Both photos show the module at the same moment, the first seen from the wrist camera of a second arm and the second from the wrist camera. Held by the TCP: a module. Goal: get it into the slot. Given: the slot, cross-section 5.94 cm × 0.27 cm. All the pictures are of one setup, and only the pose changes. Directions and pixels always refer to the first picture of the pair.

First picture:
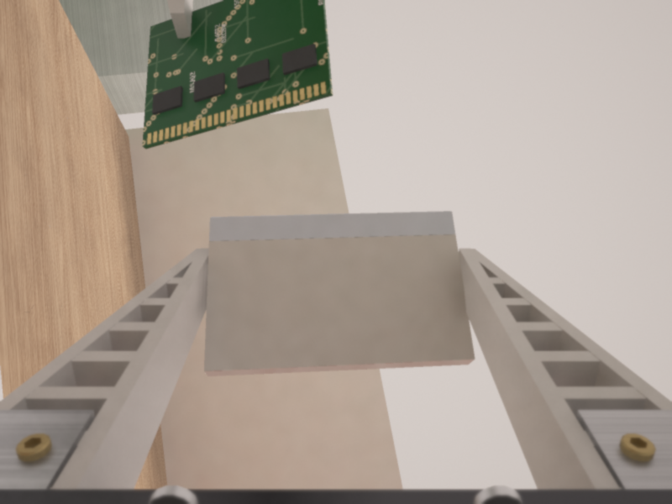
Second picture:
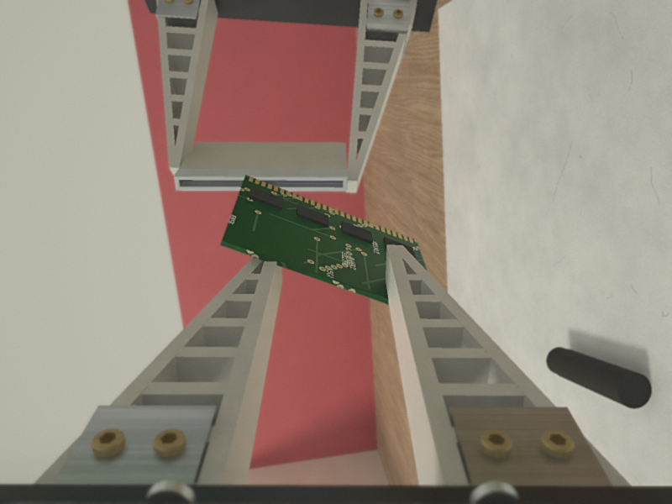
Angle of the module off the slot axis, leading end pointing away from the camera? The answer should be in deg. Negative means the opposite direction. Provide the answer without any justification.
+1
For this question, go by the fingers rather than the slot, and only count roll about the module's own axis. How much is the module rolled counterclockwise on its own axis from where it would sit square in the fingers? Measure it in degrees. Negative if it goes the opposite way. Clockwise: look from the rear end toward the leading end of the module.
-23
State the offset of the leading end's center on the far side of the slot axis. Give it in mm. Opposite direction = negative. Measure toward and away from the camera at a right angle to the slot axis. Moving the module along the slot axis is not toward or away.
-2.0

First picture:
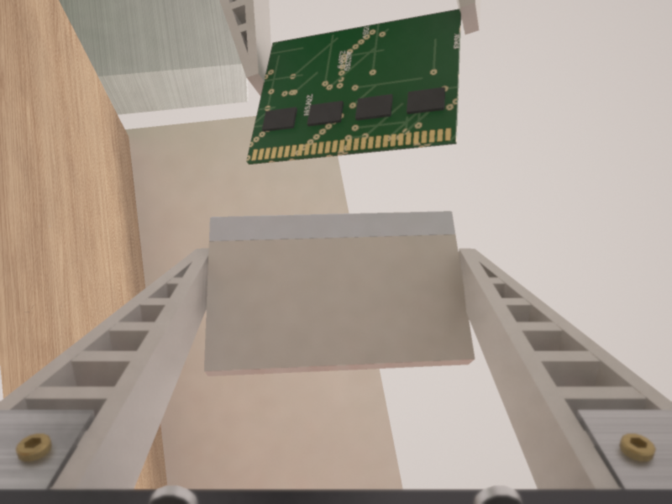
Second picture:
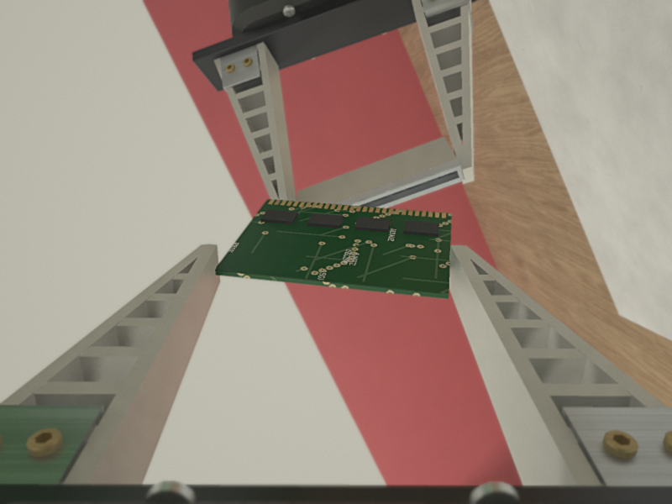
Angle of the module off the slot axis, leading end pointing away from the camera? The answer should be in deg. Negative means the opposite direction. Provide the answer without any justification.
-2
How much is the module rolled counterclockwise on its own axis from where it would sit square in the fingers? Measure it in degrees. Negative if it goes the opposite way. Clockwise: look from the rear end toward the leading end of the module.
+1
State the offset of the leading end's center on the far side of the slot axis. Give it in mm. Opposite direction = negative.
-5.9

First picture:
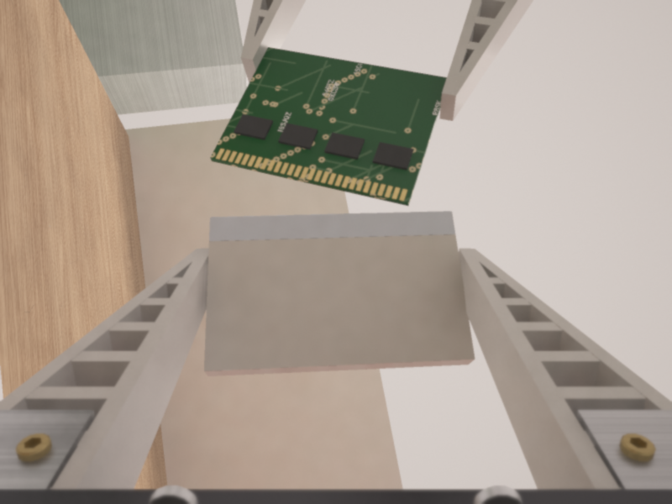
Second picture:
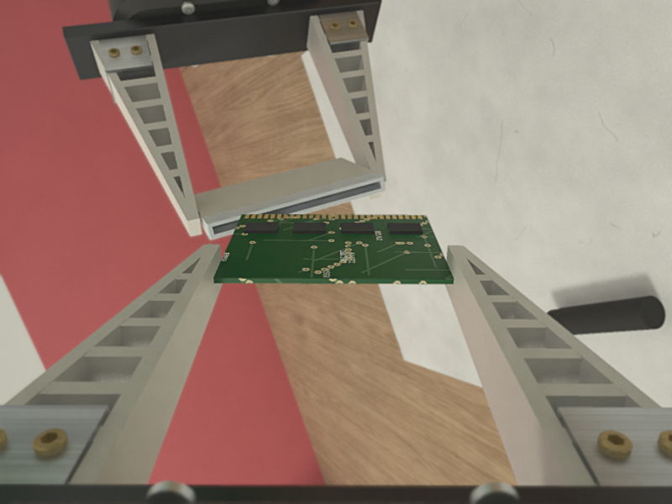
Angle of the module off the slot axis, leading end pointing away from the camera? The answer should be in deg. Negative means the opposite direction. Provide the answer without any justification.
-2
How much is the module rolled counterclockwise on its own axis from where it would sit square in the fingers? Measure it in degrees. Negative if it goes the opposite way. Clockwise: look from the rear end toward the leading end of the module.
0
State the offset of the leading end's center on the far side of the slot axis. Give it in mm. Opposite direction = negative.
+1.7

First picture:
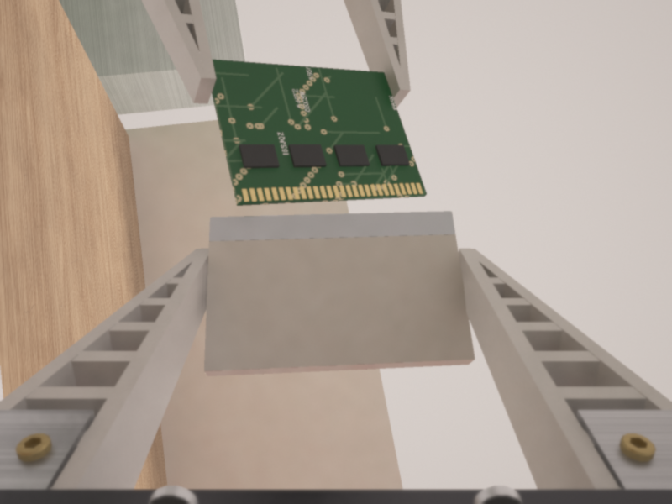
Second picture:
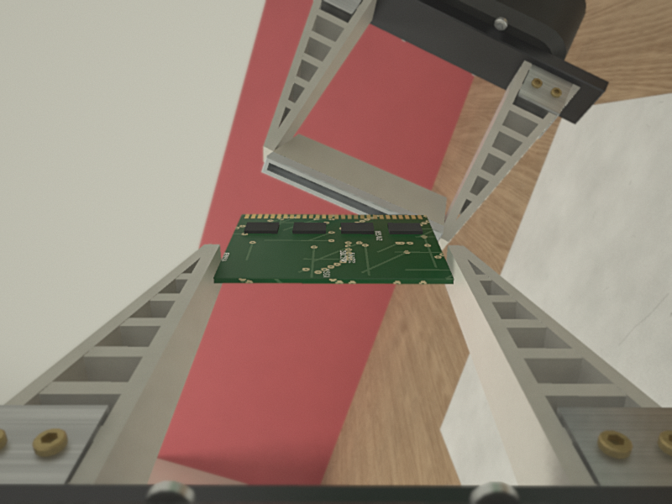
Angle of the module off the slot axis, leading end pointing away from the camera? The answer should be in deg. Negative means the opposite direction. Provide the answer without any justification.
+4
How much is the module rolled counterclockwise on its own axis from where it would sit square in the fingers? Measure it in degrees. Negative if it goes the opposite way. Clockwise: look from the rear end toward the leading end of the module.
0
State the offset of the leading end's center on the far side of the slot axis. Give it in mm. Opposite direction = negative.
+4.1

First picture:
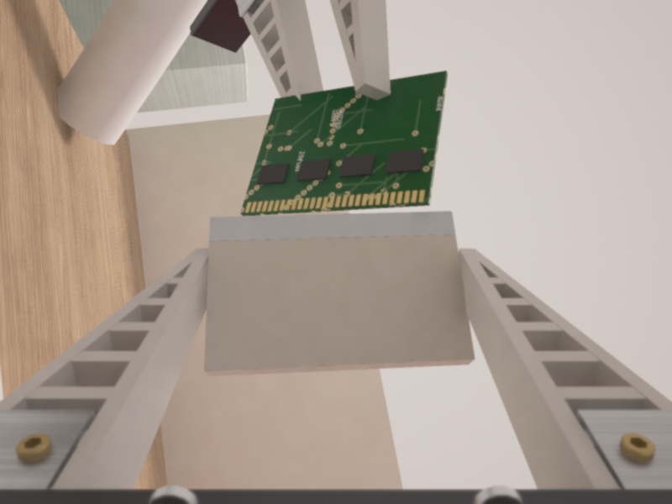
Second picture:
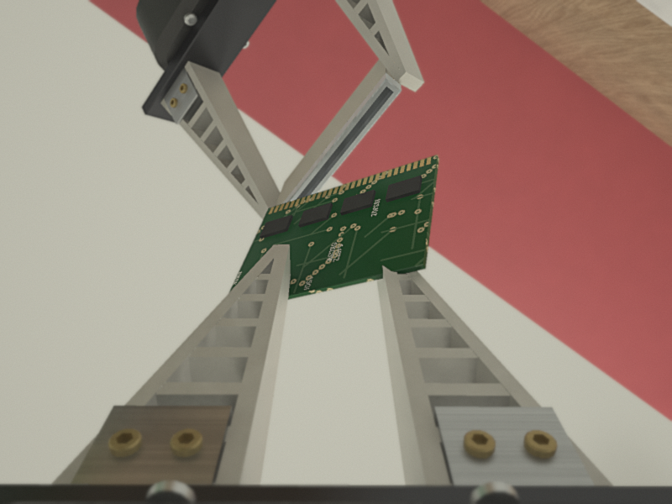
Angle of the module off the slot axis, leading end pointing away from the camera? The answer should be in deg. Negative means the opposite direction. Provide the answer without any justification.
-2
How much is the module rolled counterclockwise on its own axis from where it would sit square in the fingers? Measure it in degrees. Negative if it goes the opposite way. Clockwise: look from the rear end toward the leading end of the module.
+28
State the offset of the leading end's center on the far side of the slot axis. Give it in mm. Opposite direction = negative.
+7.2

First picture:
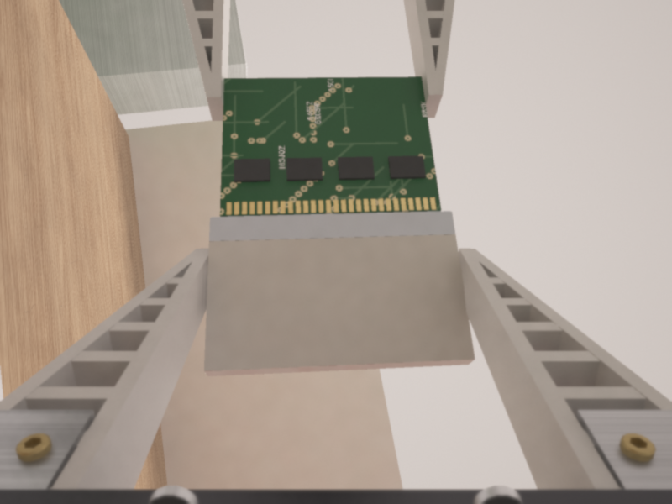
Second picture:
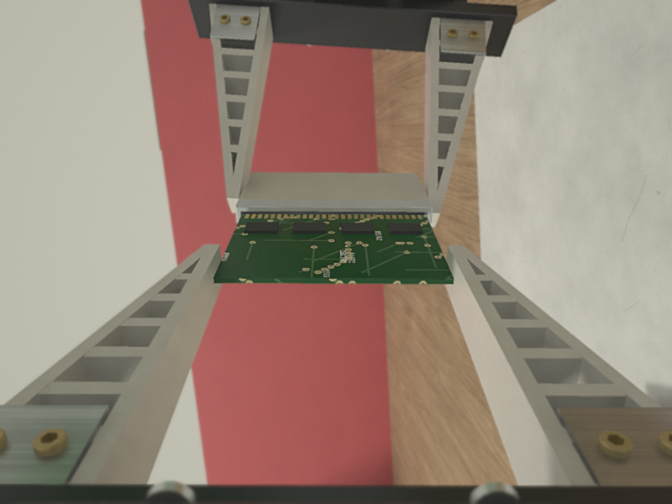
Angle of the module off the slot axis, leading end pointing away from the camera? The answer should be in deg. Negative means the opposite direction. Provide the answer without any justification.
0
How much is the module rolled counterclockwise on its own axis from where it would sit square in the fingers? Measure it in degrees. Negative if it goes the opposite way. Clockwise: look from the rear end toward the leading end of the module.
0
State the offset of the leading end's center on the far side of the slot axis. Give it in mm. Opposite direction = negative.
0.0
